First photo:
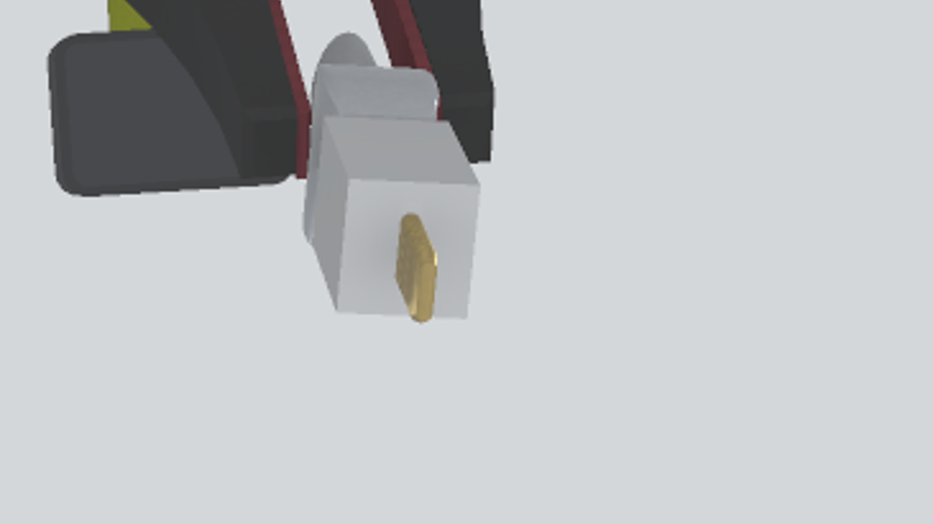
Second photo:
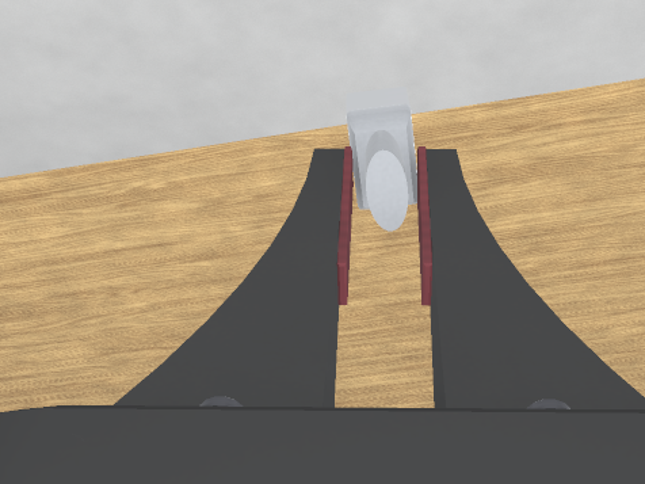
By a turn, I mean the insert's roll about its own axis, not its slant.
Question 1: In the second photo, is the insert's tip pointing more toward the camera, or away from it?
away
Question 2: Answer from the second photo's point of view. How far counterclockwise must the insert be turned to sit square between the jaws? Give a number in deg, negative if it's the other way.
-6
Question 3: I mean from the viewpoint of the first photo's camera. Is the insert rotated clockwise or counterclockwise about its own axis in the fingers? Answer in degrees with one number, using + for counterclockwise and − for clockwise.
-6
